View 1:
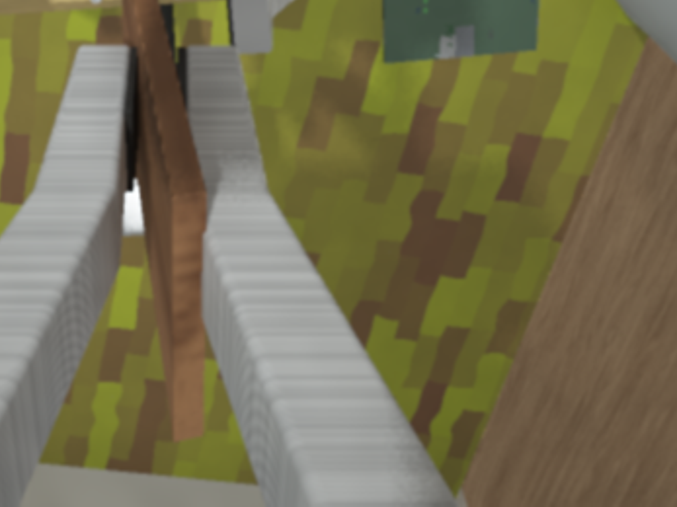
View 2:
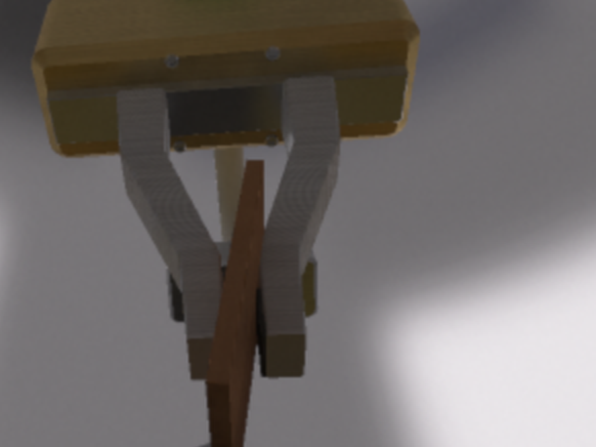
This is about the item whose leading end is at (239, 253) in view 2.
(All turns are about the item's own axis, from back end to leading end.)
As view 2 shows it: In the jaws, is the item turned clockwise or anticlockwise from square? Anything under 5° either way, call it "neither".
clockwise

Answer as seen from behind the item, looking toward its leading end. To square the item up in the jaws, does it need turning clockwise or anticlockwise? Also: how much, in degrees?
11° clockwise

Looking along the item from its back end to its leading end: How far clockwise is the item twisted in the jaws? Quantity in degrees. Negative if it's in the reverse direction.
-11
